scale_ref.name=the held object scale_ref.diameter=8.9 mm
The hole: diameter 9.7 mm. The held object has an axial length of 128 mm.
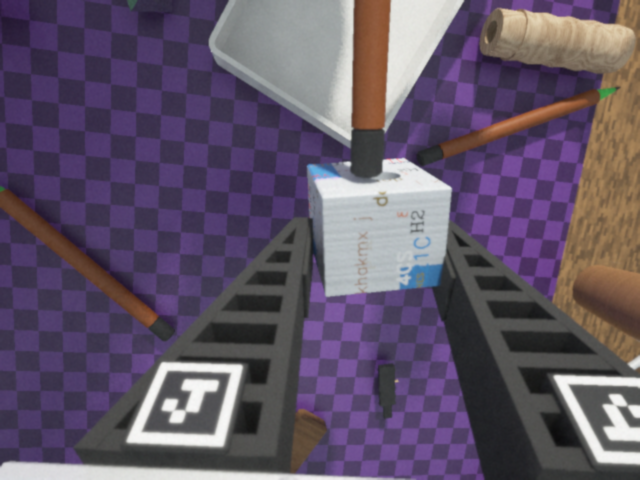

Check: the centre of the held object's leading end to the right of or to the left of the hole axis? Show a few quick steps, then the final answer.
Leading end at (366, 174), hole at (384, 175)
Gap along the axis ≈ 1.6 mm
Pushed straight in, it lands at (366, 180)
Its miss has a component of 17.8 px to the left
Scale that way ≈ 3.59 px/mm
Offset = 17.8 / 3.59 = 5.0 mm
Answer: left
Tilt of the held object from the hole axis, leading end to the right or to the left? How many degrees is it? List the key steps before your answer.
Leading end at (366, 174)
30 mm back along its center line: (370, 55)
If it were straight, that would be at (367, 55)
The difference has a component of 2.7 px to the right
At about 4.1 px/mm, that's 2.7 / 4.1 = 0.7 mm
Its rear end leans asin(0.7 / 30) = 1° that way, so its leading end points to the left
Answer: left, 1°
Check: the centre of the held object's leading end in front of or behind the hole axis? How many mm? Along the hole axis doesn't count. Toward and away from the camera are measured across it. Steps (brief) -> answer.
Leading end at (366, 174), hole at (384, 175)
Gap along the axis ≈ 1.6 mm
Pushed straight in, it lands at (366, 180)
Its miss has a component of 5.0 px toward the viewer
Scale that way ≈ 0.91 px/mm
Offset = 5.0 / 0.91 = 5.5 mm
Answer: in front, 5.5 mm
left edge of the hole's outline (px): (367, 175)
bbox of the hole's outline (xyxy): [367, 171, 401, 179]
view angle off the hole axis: 76°
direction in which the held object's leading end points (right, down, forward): [0.01, 0.92, 0.38]
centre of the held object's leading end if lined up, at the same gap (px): (384, 170)
